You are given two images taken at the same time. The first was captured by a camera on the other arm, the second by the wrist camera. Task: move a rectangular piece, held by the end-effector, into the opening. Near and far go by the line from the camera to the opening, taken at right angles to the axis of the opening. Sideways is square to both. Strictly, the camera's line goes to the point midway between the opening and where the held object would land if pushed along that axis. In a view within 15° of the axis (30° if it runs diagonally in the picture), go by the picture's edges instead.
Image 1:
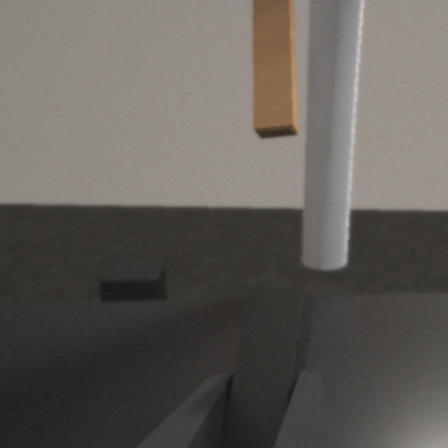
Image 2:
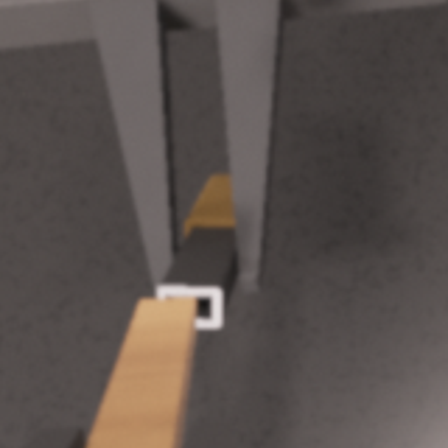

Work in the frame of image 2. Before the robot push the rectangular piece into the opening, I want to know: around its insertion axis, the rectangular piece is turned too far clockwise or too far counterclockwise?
Too far counterclockwise

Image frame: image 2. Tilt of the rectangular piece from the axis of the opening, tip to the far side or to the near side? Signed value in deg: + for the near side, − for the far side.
-11

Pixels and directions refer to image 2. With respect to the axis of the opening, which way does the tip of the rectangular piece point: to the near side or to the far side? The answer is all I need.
Far side

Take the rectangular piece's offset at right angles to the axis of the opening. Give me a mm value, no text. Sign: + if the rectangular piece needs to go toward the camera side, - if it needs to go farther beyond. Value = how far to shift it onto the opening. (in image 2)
-11.0

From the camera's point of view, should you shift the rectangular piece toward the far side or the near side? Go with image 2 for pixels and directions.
The far side

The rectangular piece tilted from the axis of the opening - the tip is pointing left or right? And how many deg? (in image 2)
Left, 3°

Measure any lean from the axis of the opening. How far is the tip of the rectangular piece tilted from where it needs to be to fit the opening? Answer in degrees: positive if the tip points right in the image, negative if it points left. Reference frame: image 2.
-3°
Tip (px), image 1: (276, 133)
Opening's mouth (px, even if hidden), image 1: (283, 294)
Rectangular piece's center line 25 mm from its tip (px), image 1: (273, 21)
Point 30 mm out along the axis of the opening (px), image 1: (305, 155)
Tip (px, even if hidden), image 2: (168, 311)
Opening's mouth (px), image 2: (189, 307)
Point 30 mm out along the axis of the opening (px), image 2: (151, 392)
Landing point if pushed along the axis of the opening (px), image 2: (201, 244)
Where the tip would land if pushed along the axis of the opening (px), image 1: (248, 274)
